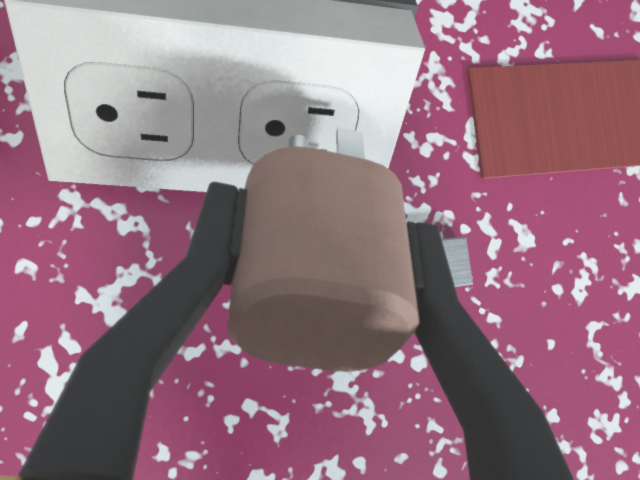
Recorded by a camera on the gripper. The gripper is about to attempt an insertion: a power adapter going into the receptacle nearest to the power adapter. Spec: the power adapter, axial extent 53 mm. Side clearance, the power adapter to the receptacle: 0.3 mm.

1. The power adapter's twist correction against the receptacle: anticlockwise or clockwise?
The twist correction is anticlockwise.
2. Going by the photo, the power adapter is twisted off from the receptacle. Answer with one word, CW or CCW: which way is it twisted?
CW
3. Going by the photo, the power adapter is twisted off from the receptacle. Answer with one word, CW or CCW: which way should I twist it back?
CCW
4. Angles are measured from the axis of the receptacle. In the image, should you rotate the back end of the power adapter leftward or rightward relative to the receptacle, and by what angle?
Rightward, 4°
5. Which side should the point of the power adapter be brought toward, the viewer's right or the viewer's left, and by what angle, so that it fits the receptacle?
The viewer's left, 4°
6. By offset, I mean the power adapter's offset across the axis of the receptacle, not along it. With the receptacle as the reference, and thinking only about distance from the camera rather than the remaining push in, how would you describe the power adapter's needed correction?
Further from the camera
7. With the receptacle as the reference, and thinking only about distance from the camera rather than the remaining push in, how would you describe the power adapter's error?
Closer to the camera than the target
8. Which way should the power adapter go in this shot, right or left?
It should go left.
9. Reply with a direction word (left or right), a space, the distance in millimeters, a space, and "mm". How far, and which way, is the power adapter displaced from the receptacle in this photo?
right 5.6 mm
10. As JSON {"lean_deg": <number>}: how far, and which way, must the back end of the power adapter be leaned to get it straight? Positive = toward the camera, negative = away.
{"lean_deg": 3}
